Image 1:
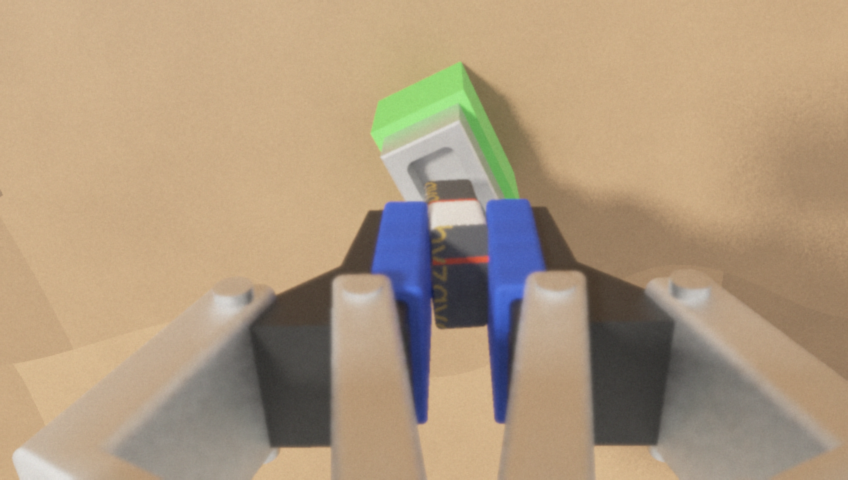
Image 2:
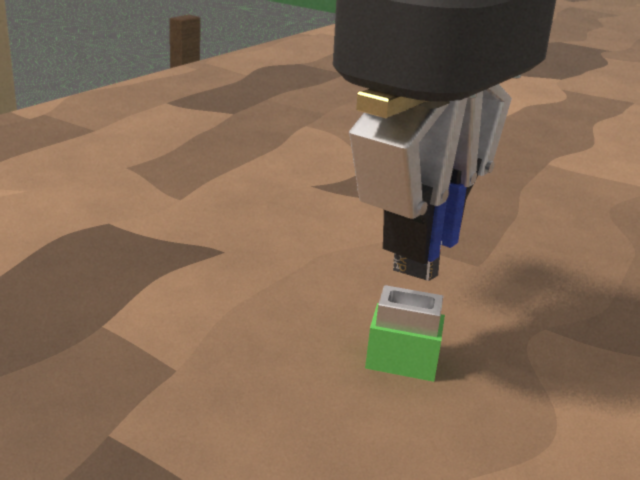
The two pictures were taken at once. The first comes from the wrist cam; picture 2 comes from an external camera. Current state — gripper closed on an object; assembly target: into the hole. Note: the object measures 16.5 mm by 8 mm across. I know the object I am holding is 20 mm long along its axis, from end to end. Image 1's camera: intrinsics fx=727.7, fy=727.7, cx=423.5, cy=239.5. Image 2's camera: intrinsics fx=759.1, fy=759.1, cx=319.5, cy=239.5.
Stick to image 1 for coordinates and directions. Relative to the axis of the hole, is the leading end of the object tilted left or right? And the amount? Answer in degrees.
4 degrees left
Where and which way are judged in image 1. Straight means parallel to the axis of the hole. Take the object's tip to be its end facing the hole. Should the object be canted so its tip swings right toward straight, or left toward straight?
Right
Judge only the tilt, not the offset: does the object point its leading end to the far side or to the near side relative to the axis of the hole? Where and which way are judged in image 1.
far side
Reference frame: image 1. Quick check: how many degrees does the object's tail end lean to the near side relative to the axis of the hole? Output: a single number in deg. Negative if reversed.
6
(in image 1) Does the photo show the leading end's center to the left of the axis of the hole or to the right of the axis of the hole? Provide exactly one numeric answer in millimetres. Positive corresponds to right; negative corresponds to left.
0.0
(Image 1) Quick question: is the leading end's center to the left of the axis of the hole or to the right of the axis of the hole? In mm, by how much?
0.0 mm
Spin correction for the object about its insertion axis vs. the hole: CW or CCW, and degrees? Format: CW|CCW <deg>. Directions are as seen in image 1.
CCW 24
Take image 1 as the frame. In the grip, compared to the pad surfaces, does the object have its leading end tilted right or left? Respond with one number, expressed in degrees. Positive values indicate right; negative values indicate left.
-5
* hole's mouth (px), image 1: [448, 195]
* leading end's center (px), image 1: [449, 226]
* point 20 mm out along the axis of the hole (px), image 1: [449, 248]
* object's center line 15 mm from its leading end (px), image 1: [457, 262]
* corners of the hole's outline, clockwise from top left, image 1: [403, 165], [450, 143], [492, 224], [446, 243]
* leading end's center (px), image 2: [415, 272]
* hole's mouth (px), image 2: [411, 299]
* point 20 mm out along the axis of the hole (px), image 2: [418, 255]
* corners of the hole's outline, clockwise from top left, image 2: [390, 289], [435, 297], [433, 309], [387, 301]
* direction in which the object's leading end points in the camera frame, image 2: [-0.04, 0.94, 0.34]
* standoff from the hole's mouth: 12.2 mm
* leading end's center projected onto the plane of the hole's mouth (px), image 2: [411, 299]
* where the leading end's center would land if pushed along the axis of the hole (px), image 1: [448, 195]
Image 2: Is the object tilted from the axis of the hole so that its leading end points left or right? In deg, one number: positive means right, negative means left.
3
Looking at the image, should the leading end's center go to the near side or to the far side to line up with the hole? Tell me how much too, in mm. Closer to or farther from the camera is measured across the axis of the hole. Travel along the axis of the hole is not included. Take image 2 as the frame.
0.0 mm
